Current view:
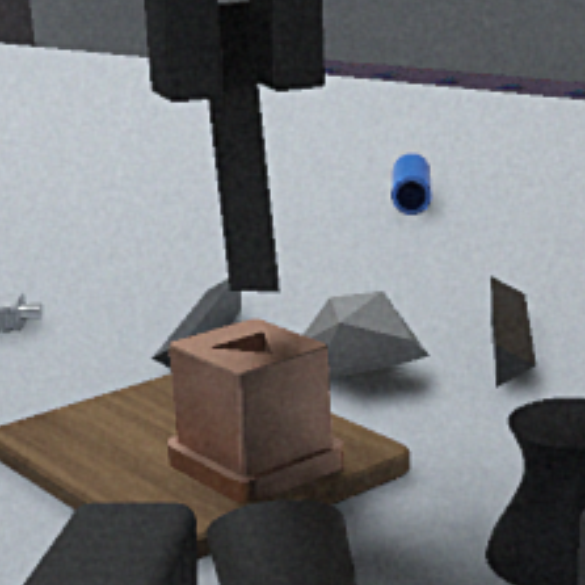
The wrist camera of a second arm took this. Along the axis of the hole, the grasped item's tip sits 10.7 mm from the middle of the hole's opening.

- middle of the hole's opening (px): (247, 344)
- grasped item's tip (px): (262, 287)
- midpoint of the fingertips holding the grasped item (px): (238, 89)
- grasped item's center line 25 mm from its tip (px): (248, 159)
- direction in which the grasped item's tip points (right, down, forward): [0.08, 0.96, 0.28]
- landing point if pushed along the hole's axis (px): (265, 339)

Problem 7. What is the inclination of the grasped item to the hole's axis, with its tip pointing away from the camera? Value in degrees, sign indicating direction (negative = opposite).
-4

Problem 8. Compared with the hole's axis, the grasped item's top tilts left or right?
left
